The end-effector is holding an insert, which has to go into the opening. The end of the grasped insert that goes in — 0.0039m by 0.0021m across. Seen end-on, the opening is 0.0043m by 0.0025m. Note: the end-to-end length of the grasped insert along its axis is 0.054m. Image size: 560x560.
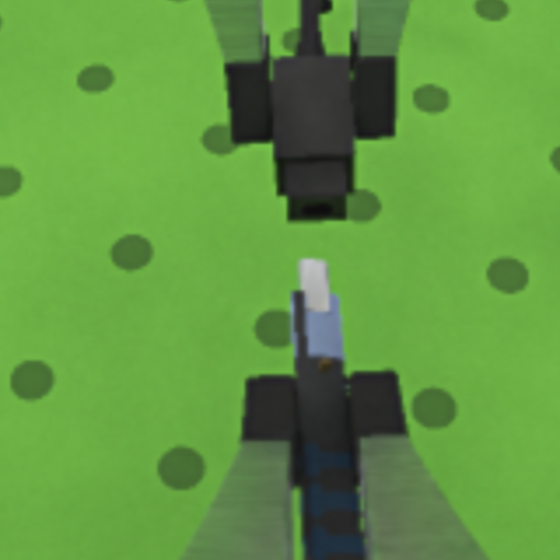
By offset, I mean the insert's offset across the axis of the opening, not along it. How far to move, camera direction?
2.6 mm away from the camera.
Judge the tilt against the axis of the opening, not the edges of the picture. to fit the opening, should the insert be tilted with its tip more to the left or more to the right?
right
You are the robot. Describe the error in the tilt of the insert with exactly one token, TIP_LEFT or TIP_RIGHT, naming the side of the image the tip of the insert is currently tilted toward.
TIP_LEFT
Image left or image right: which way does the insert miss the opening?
Image left
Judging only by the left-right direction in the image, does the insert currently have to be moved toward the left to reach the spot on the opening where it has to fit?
No
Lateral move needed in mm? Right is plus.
0.9 mm
